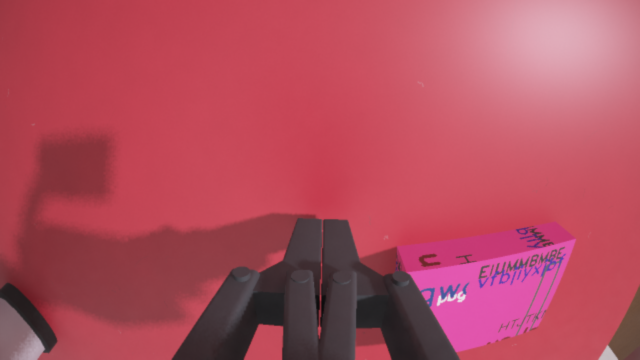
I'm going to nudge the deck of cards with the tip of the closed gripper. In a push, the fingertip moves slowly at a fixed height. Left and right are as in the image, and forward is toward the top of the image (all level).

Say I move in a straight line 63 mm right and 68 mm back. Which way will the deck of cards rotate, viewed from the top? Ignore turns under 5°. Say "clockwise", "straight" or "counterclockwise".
counterclockwise

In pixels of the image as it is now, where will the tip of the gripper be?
[439, 337]

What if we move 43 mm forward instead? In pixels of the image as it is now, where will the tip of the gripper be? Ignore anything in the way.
[322, 116]

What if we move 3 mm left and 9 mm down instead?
[315, 221]
